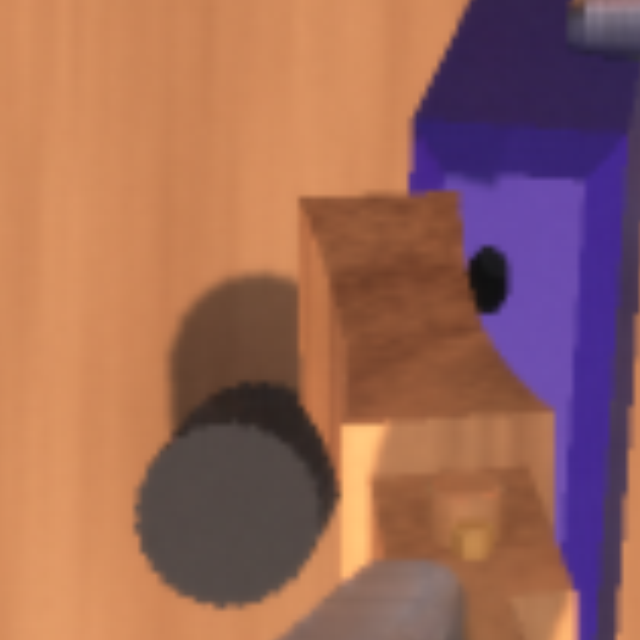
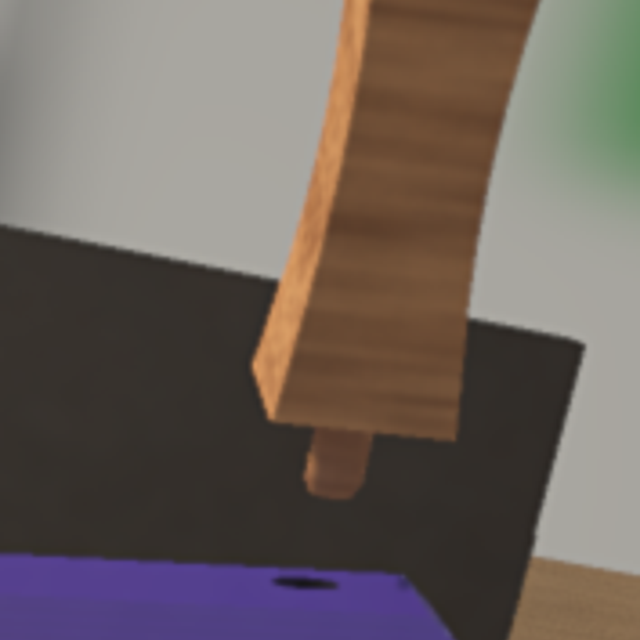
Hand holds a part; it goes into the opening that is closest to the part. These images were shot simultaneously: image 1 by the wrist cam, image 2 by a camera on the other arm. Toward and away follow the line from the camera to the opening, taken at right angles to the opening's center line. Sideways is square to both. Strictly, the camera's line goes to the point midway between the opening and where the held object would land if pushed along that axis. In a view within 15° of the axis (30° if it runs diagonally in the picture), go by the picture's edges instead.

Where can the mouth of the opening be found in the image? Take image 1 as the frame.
(487, 280)
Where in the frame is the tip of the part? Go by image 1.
(371, 263)
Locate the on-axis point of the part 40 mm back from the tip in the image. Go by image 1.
(447, 546)
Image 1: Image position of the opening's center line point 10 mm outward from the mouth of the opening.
(467, 347)
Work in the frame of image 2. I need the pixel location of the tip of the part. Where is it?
(331, 492)
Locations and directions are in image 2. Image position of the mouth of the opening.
(305, 583)
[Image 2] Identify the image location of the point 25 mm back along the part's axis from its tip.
(417, 91)
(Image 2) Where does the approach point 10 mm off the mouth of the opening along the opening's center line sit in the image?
(319, 416)
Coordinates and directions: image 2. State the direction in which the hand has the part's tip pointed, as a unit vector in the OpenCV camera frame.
[-0.13, 0.90, 0.42]
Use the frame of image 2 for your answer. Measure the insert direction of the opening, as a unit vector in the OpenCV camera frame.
[-0.06, 0.98, 0.20]
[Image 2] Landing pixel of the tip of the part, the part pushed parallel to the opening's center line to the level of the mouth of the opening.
(325, 556)
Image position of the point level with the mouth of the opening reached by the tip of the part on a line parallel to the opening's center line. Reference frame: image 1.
(383, 238)
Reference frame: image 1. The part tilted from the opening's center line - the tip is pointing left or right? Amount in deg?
left, 11°
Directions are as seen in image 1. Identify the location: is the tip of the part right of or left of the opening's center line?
left
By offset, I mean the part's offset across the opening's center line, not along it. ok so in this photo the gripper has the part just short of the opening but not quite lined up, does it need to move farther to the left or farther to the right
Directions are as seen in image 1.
farther to the right
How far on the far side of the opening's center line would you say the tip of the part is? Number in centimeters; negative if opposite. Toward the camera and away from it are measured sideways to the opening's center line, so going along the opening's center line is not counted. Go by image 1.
-0.02
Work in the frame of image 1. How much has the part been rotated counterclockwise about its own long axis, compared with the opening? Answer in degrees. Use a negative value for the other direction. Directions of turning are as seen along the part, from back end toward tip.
+3
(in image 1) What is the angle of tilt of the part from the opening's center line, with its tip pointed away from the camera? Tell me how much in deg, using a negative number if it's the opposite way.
+8
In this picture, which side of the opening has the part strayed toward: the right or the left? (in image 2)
It has strayed toward the right.
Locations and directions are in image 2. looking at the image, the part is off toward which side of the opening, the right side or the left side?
the right side
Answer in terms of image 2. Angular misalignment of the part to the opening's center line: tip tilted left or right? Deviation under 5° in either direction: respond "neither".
left
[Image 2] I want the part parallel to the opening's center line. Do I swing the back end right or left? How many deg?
left, 6°
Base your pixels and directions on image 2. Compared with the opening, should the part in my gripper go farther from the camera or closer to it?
It should go closer to the camera.
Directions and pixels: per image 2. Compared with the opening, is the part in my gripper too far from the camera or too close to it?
It's too far from the camera.
